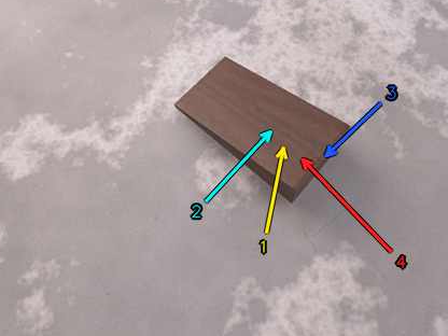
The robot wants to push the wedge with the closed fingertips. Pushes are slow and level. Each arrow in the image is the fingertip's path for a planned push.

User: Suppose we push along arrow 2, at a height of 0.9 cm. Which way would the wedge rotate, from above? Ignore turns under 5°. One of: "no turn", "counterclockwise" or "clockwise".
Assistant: no turn
